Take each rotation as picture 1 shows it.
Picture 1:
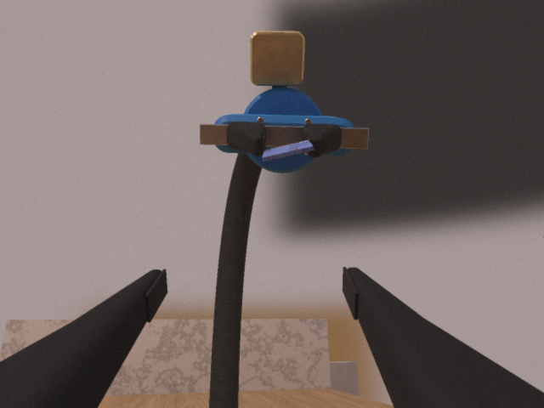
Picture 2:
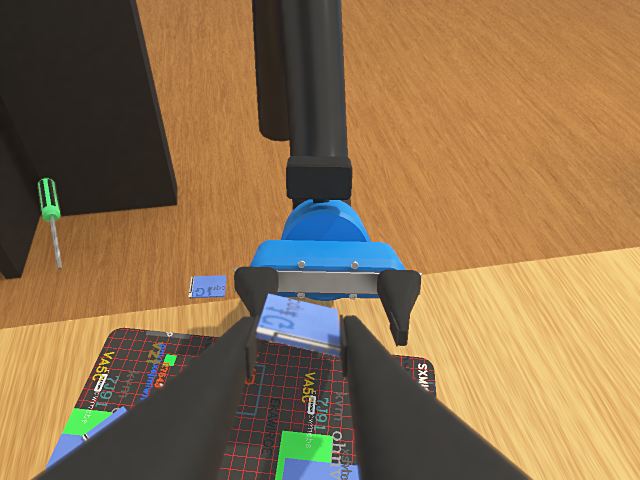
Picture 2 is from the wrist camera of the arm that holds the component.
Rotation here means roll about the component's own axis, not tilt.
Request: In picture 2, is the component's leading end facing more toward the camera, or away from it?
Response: Away
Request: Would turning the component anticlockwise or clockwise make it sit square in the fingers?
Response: Clockwise
